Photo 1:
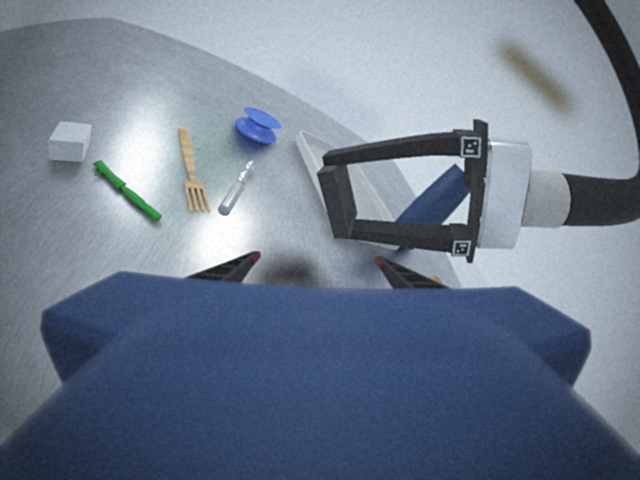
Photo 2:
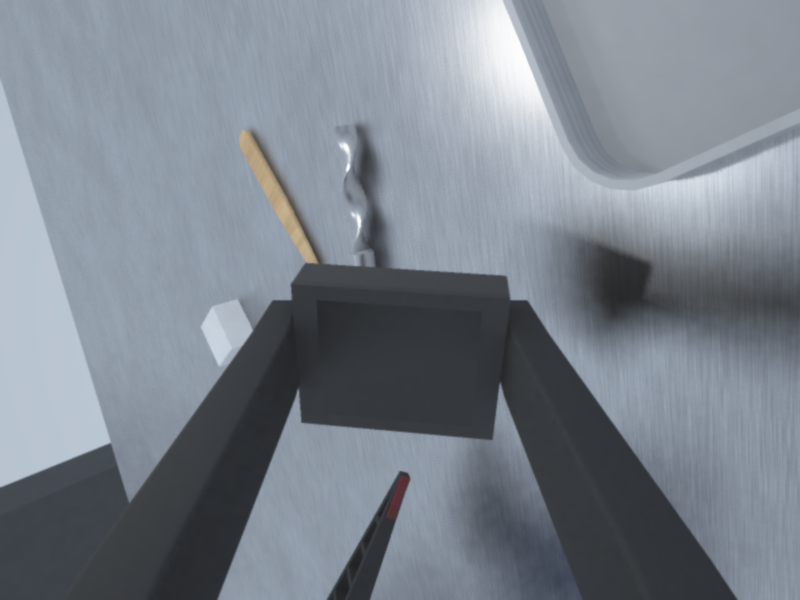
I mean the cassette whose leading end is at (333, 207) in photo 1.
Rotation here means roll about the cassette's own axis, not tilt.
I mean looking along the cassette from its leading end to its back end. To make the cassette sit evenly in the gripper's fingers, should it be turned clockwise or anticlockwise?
clockwise

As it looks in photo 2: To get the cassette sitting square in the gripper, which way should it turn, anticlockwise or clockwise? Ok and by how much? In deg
anticlockwise, 6°
